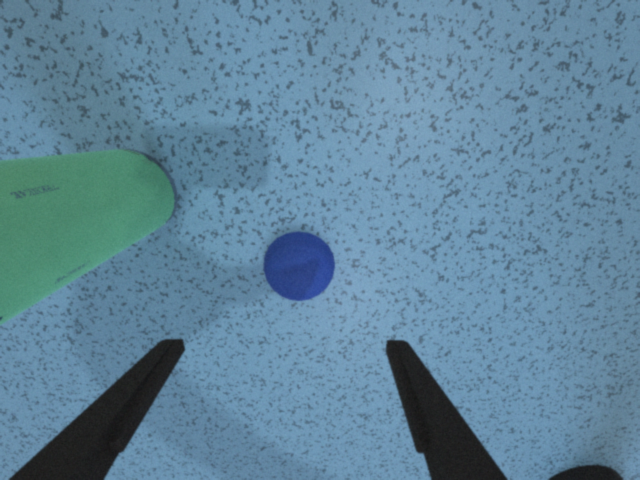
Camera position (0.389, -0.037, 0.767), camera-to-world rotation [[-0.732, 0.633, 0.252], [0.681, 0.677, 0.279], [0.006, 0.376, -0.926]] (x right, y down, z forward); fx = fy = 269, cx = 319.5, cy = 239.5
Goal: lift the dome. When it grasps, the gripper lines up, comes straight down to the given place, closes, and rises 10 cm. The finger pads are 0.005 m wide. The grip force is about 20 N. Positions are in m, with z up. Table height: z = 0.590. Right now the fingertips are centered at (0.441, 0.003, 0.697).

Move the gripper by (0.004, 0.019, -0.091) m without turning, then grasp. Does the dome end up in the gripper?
No

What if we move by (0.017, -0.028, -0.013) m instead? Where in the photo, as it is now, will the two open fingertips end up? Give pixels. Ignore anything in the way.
(108, 298) and (292, 300)

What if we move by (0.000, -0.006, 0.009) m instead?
(154, 355) and (381, 356)

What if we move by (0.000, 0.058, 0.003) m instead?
(307, 436) and (480, 436)

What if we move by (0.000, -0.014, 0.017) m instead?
(110, 359) and (367, 361)

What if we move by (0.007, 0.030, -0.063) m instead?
(268, 299) and (381, 300)

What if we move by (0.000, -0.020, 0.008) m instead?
(110, 324) and (348, 325)

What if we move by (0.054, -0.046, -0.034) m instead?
(63, 293) and (210, 295)

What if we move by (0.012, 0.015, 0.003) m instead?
(194, 393) and (386, 394)
